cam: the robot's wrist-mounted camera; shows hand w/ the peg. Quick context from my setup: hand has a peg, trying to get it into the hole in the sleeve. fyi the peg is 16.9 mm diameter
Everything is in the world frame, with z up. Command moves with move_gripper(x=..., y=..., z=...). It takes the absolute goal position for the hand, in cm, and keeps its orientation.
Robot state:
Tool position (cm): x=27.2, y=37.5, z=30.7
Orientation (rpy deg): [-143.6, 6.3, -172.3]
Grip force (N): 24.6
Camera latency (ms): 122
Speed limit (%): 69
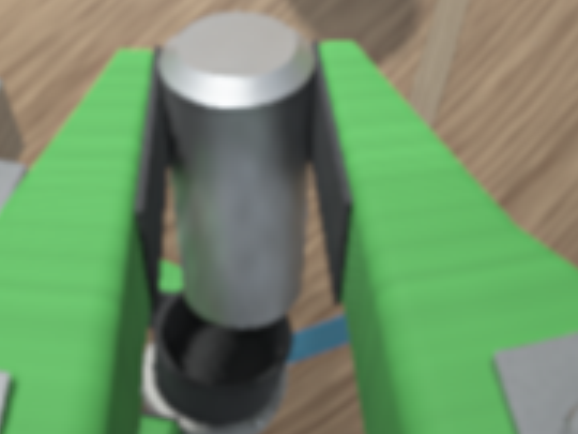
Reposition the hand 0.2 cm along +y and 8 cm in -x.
move_gripper(x=19.2, y=37.7, z=30.7)
